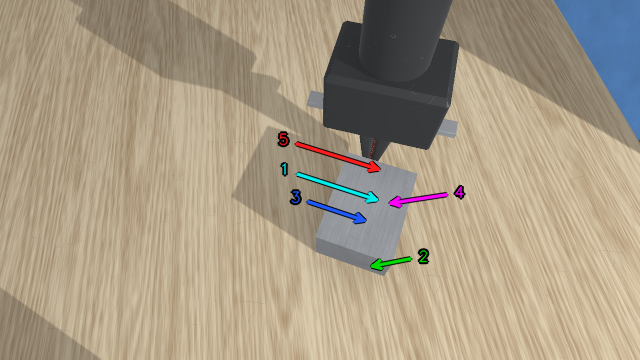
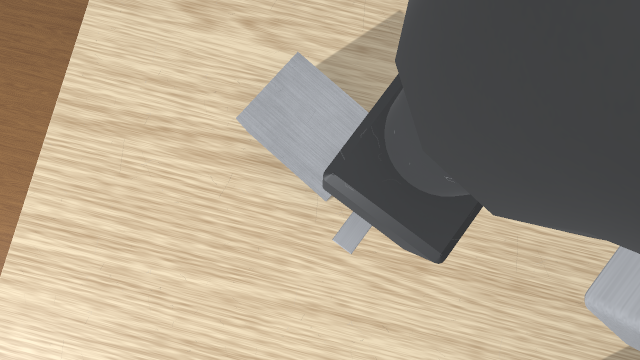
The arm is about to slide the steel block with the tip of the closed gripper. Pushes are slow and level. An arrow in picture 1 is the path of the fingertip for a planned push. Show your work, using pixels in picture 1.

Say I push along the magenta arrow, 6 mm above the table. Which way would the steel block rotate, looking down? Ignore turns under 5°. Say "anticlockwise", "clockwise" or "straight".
Center of mass: (365, 213)
Path: (446, 194) to (391, 203)
Looking along the push, its line passes 12 mm right of the center of mass.
Pushing on the right turns it counterclockwise.
Answer: anticlockwise
